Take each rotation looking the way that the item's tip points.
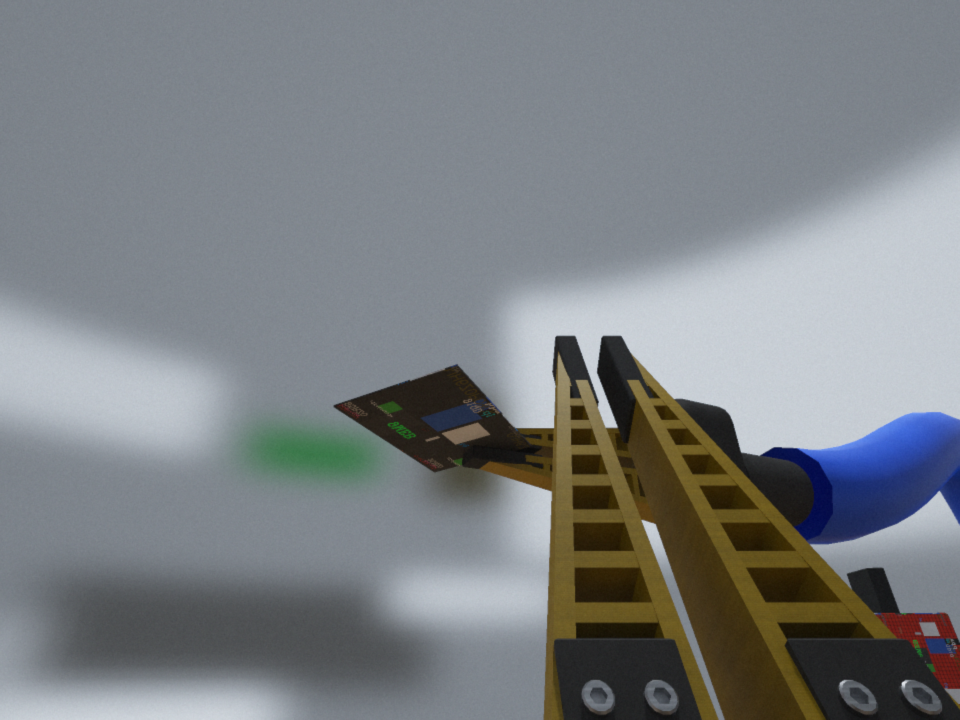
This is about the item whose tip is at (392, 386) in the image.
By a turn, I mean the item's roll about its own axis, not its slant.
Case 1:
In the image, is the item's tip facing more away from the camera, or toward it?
toward

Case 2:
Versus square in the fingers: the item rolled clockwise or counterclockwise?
clockwise

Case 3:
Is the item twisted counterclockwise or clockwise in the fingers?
clockwise
